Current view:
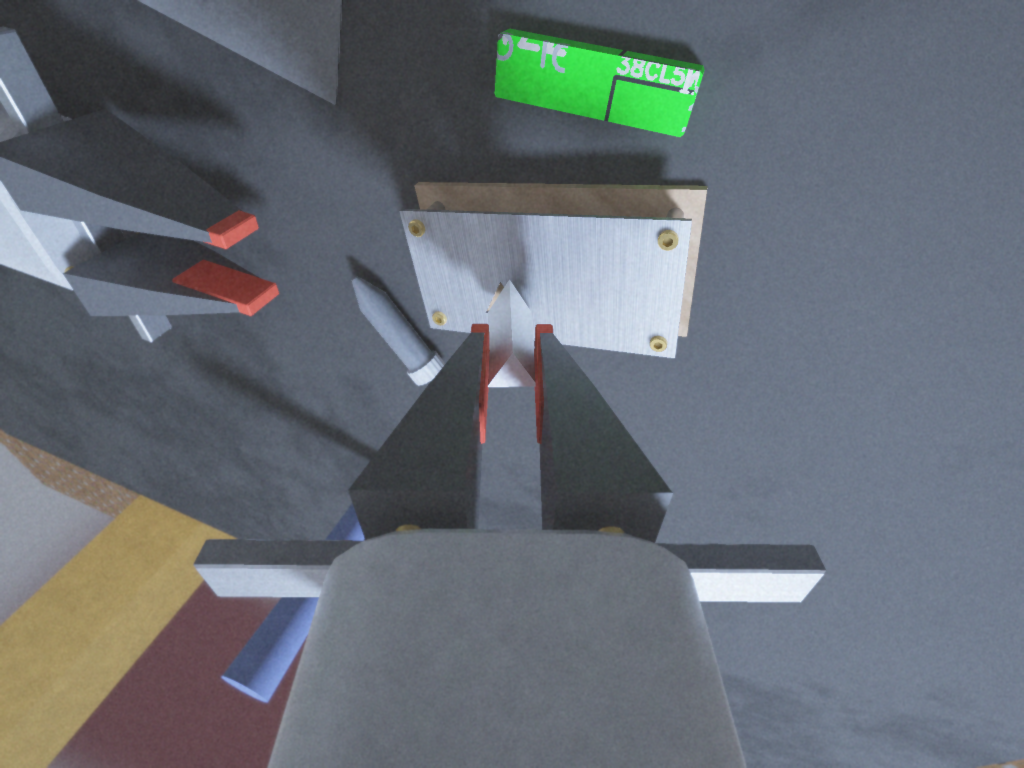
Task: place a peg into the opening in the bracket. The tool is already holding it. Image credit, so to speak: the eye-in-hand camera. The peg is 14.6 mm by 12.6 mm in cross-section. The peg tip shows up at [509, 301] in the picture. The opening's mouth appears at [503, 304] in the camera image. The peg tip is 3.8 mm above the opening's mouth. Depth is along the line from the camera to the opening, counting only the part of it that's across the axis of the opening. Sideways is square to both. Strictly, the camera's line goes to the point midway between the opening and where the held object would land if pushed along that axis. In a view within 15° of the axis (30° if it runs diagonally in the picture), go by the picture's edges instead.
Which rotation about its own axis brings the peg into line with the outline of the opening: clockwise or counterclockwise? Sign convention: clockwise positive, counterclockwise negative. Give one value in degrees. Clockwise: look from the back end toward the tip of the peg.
-7
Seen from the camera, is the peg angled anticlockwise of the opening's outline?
No
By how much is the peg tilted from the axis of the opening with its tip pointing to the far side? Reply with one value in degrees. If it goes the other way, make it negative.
11
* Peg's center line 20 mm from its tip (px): [511, 338]
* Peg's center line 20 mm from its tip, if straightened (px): [486, 335]
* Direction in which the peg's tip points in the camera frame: [-0.03, -0.69, 0.73]
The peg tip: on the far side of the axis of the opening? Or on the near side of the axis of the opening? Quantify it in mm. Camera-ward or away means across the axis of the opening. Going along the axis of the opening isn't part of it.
Near side, 5.7 mm
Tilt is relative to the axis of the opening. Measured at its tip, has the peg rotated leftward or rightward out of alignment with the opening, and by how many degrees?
Leftward, 19°
